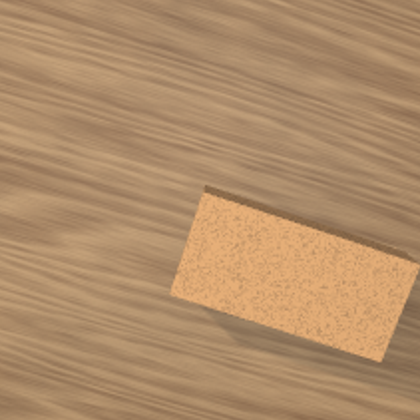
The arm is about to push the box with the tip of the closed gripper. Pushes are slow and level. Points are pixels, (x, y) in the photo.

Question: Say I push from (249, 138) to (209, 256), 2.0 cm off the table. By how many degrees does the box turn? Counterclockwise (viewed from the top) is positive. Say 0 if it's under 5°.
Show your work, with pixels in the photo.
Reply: In the photo, it goes mostly down.
The center of mass is at (291, 272).
The push's line passes left of the center of mass.
Pushing down, left of the center of mass, turns it counterclockwise.
Answer: 31
